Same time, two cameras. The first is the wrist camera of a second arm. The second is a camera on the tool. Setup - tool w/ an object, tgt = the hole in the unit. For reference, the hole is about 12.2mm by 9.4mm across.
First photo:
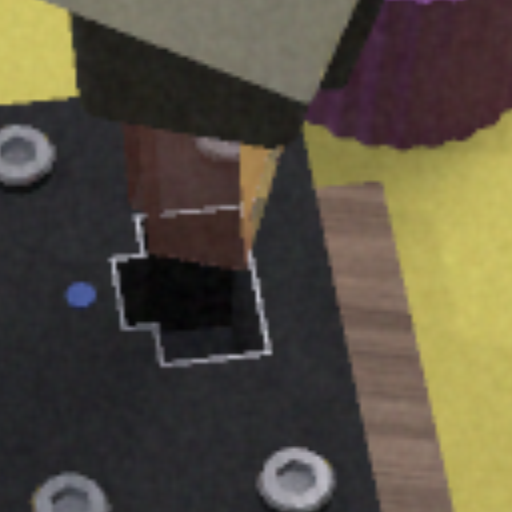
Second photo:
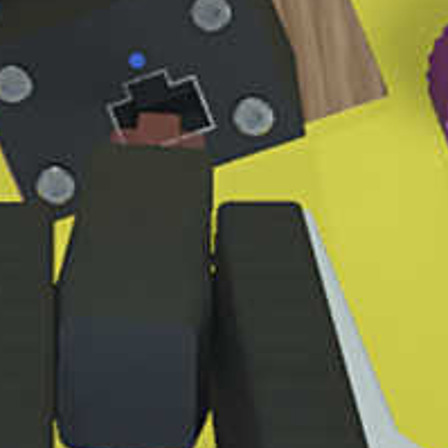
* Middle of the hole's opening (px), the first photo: (202, 284)
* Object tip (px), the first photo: (217, 195)
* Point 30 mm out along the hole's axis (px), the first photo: (217, 10)
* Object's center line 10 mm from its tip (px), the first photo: (213, 101)
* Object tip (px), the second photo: (158, 155)
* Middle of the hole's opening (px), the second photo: (161, 116)
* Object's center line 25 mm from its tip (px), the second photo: (146, 241)
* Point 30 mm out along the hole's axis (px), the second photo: (146, 226)
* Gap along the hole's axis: 10.4 mm
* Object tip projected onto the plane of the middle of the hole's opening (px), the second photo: (163, 121)
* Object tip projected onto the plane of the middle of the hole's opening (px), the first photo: (212, 283)

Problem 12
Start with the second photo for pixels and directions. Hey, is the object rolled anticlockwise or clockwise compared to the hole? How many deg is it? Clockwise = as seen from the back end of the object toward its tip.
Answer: 23 degrees clockwise

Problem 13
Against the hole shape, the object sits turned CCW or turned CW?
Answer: CW

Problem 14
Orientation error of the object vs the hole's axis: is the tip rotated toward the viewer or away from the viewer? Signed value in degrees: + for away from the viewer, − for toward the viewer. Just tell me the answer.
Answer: 4

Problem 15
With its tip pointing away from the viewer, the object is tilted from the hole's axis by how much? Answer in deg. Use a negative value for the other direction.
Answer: 4

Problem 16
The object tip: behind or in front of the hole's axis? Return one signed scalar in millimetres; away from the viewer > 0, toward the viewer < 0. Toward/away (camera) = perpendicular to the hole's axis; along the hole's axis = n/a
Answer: 0.7
